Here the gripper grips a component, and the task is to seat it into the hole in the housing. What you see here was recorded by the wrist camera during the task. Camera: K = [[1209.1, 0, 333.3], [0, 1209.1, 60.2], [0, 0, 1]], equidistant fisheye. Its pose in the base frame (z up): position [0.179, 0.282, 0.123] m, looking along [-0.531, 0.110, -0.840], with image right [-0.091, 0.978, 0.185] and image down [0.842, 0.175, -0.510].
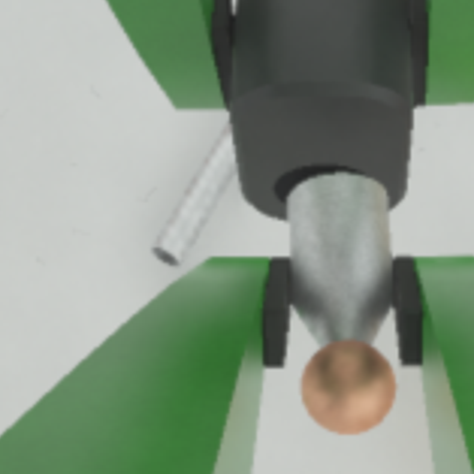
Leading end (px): (337, 196)
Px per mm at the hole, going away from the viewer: 3.5
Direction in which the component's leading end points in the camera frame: [-0.05, -0.80, 0.59]

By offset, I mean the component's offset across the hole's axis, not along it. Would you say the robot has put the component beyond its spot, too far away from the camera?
No

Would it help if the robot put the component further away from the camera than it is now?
Yes
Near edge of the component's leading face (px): (337, 172)
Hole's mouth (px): (324, 189)

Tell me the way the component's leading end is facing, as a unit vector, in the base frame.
[-0.99, -0.12, -0.10]
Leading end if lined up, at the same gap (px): (324, 243)

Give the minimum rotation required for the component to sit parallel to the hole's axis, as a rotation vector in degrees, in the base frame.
[0, 2, -2]

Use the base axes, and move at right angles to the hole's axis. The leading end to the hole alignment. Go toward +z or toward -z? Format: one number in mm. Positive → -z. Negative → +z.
13.2
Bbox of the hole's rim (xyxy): [273, 164, 375, 212]
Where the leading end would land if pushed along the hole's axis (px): (337, 139)
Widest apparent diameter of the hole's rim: 102 px
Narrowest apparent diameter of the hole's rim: 48 px

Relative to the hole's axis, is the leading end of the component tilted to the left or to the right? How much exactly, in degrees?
3 degrees left

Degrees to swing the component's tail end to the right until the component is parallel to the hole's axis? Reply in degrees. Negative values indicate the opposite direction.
-3
